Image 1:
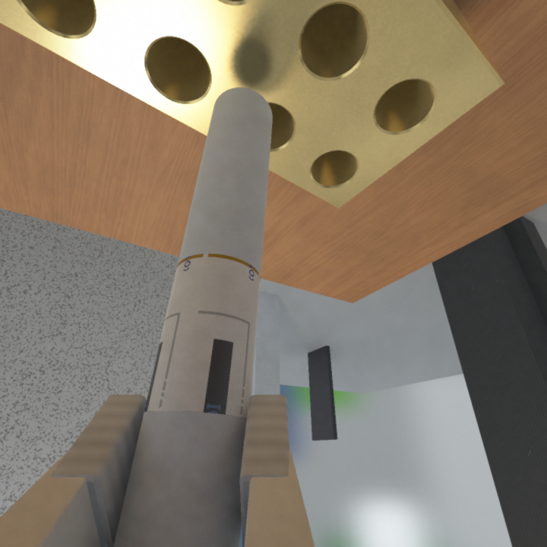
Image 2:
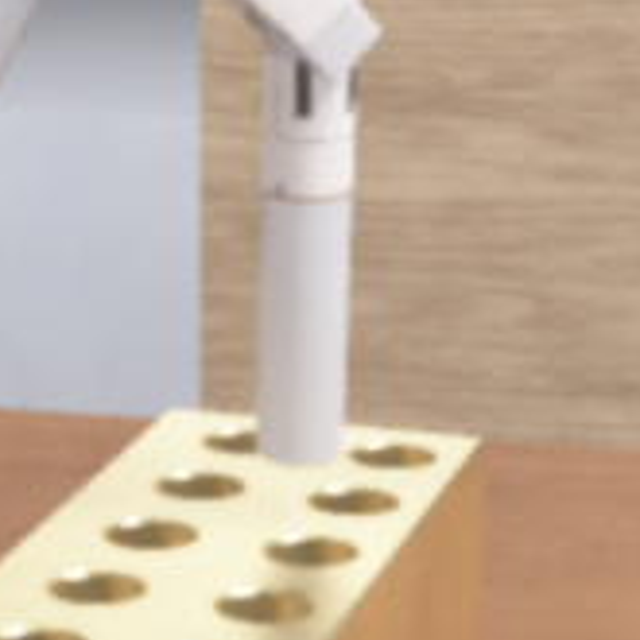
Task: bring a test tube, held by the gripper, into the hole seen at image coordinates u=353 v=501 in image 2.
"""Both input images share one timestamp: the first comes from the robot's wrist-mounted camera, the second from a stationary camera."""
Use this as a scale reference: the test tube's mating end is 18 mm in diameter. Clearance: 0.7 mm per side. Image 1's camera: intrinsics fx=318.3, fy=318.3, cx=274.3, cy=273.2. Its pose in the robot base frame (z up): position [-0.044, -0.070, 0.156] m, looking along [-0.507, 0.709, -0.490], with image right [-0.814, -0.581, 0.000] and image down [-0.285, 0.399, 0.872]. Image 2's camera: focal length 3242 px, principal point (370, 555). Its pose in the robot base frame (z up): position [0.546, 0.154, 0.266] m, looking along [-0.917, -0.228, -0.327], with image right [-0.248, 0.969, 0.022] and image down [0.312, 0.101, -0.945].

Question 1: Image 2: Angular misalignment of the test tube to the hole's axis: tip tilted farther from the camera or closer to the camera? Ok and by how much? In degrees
Farther, 2 degrees
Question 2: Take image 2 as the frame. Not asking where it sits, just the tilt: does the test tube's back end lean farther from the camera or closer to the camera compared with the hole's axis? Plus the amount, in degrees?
Closer, 2 degrees
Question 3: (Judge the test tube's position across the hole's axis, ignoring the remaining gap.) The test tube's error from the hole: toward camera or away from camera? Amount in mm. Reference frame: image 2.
Toward camera, 12.0 mm.
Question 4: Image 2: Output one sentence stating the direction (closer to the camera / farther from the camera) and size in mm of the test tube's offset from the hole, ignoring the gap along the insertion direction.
The test tube is 12.0 mm closer to the camera.
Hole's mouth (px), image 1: (267, 128)
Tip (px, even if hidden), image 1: (243, 114)
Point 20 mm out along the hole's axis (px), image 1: (267, 167)
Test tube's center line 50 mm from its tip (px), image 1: (222, 252)
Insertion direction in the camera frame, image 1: [0.00, -0.87, 0.49]
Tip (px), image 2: (299, 454)
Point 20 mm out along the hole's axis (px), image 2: (355, 410)
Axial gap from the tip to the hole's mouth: 13.9 mm
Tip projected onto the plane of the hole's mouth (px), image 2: (298, 518)
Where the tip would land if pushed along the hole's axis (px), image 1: (245, 88)
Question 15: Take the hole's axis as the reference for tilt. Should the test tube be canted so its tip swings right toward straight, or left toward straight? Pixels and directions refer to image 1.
Left
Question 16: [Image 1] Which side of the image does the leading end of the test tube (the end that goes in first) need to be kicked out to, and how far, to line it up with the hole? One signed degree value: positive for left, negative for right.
3°
